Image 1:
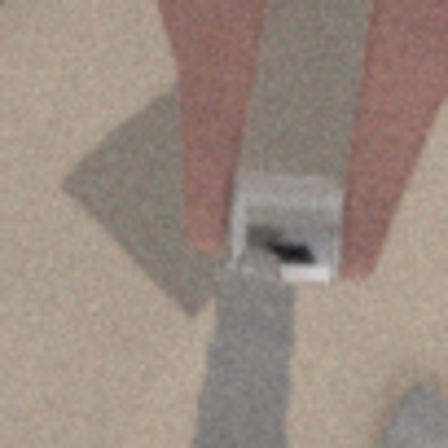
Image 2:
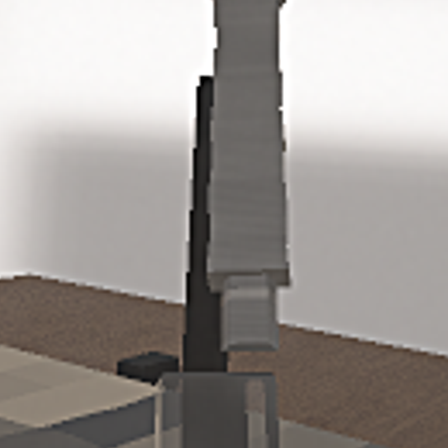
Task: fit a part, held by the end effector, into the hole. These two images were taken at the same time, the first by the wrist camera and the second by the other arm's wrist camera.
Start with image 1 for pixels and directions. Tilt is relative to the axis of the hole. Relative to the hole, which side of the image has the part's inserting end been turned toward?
Right
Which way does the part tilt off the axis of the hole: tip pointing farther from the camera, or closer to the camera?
Closer
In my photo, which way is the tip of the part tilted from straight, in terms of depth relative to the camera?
Toward the camera
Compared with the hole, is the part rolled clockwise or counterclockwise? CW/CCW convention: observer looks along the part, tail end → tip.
Clockwise
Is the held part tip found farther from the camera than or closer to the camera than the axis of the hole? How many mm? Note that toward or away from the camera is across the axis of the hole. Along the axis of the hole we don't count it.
Closer, 0.6 mm
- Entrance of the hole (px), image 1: (289, 254)
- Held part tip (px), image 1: (261, 257)
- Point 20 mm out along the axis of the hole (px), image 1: (297, 305)
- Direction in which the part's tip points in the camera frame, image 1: [0.13, -0.25, 0.96]
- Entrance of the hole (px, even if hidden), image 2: (214, 376)
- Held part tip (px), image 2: (249, 347)
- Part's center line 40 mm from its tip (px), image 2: (247, 43)
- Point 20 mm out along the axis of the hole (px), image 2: (211, 175)
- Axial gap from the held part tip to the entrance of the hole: 2.6 mm
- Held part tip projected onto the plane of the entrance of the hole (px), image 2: (250, 376)
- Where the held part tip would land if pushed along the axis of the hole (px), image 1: (260, 251)
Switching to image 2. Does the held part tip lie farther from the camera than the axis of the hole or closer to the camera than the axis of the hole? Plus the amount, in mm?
Farther, 0.4 mm
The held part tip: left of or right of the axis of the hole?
Right
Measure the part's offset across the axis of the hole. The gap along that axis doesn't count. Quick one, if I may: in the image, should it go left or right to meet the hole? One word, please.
left
